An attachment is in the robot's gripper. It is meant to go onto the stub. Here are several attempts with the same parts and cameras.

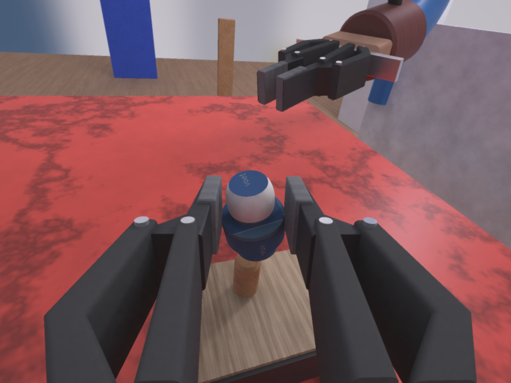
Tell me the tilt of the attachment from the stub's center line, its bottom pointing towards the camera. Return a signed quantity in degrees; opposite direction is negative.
-9
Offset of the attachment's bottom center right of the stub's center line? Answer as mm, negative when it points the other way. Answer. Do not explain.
3.9

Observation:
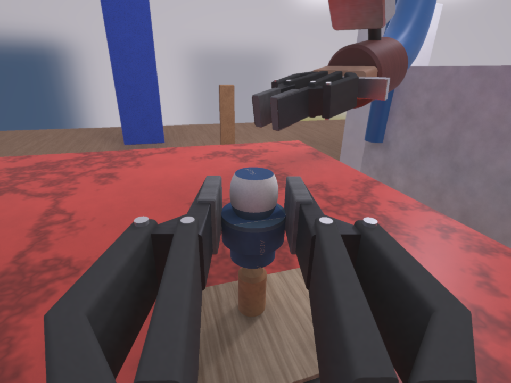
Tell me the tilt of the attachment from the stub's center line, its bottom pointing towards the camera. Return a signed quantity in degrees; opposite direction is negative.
0
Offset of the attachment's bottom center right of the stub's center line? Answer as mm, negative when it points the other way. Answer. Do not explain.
0.0

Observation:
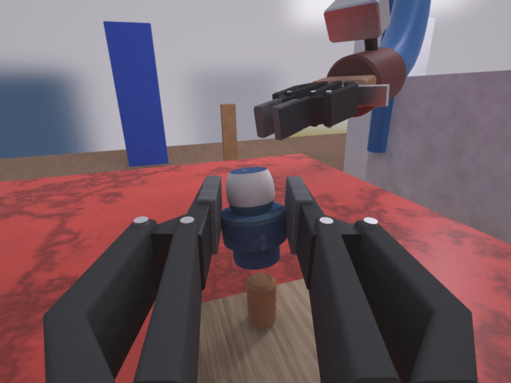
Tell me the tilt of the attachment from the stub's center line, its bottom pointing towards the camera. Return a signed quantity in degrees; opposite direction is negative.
6
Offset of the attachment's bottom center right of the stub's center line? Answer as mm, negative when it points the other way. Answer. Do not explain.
-1.9
